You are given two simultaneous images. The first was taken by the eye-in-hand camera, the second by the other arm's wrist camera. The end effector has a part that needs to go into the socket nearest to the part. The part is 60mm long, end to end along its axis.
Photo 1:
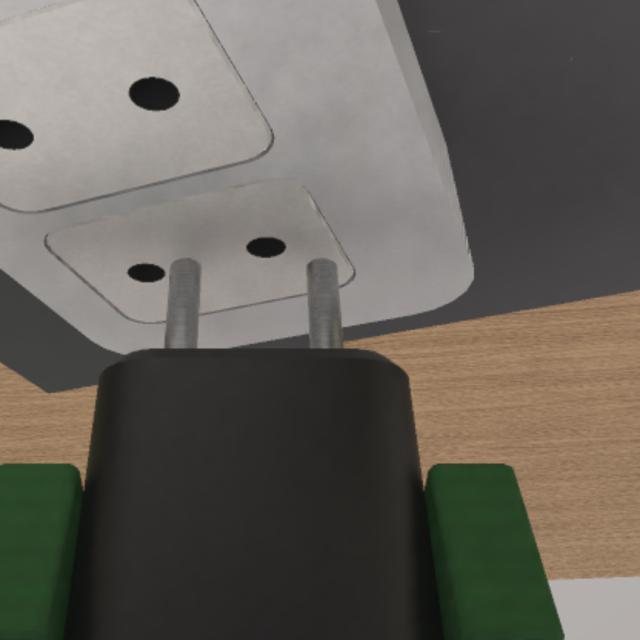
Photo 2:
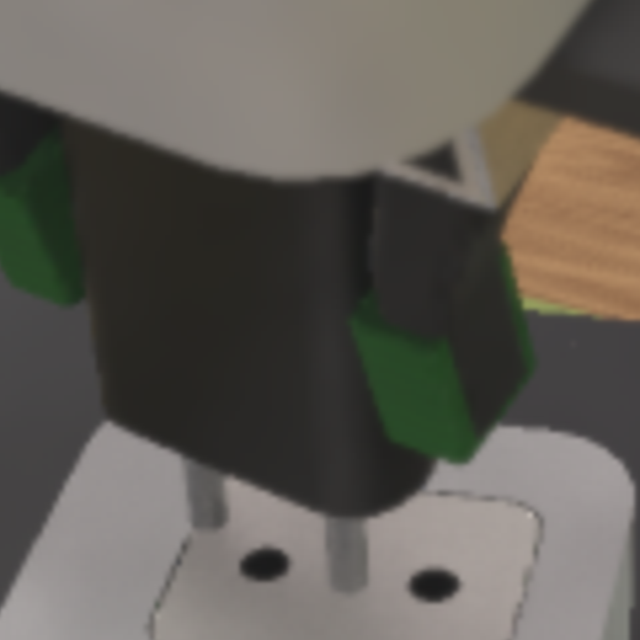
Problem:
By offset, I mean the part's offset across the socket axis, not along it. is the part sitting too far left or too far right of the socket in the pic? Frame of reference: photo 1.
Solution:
too far right
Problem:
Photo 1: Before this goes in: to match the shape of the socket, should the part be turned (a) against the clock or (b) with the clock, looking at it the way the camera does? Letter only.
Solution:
a
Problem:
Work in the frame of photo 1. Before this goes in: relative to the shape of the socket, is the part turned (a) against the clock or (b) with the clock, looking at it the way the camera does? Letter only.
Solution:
b
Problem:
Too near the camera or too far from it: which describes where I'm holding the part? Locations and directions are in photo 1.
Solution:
Too near the camera.
